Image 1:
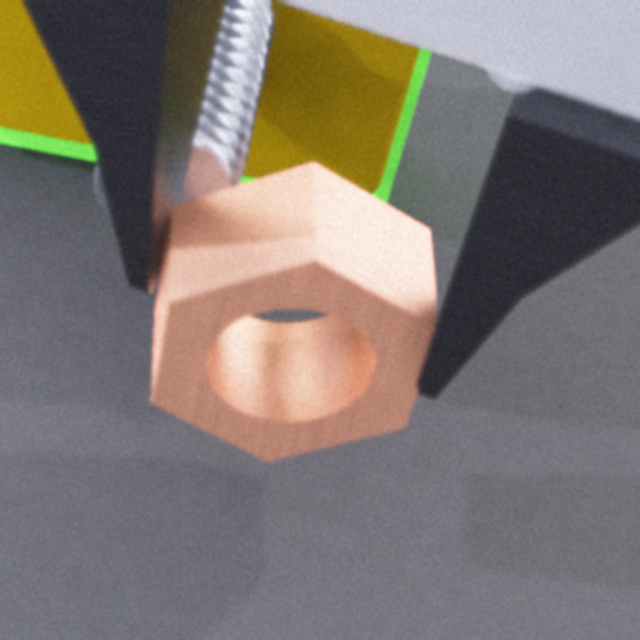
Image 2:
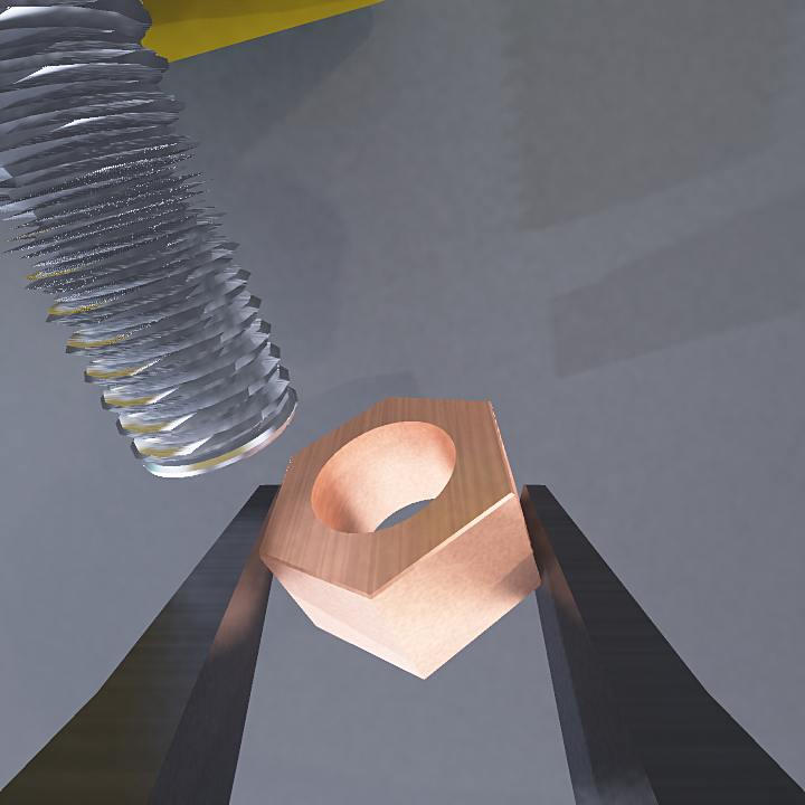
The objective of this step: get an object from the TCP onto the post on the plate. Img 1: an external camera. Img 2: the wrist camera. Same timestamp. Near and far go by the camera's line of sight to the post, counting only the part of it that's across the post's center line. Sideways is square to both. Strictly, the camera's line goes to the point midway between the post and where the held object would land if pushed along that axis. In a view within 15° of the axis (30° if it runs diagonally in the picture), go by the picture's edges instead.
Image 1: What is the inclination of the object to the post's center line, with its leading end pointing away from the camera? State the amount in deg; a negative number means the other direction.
-2

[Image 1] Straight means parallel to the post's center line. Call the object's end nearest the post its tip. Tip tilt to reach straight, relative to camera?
2° away from the camera.

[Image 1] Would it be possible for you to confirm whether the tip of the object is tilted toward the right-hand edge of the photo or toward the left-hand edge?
It is tilted toward the left-hand edge.
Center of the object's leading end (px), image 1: (288, 268)
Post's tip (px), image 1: (164, 190)
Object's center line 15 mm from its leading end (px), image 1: (290, 354)
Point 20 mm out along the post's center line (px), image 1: (139, 290)
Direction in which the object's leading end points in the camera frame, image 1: [0.09, -0.75, 0.65]
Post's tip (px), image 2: (224, 428)
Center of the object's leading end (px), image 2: (381, 470)
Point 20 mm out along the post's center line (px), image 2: (279, 537)
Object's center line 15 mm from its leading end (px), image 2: (417, 541)
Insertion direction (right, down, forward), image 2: [-0.21, -0.84, -0.50]
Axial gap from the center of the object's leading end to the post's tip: 10.5 mm
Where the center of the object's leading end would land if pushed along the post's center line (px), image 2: (361, 404)
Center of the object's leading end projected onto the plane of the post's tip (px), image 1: (297, 216)
